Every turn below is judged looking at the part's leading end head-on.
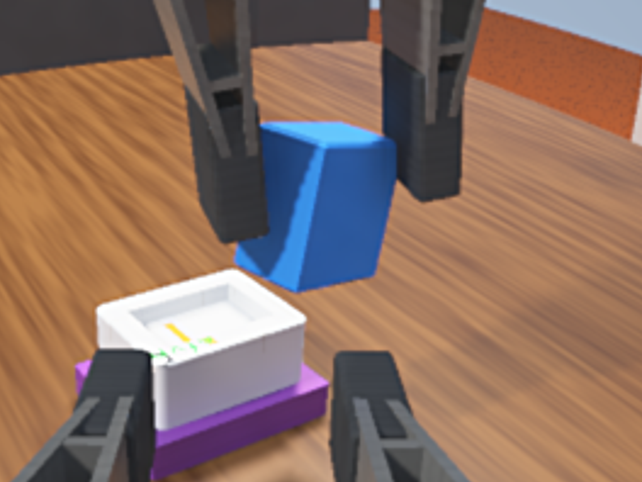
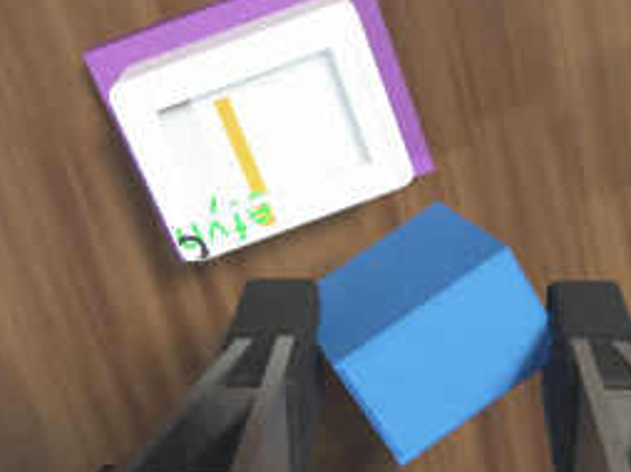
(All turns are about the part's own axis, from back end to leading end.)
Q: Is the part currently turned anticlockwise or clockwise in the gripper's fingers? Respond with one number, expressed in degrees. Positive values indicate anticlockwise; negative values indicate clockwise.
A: -31.1
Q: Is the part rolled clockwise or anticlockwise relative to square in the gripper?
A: Clockwise
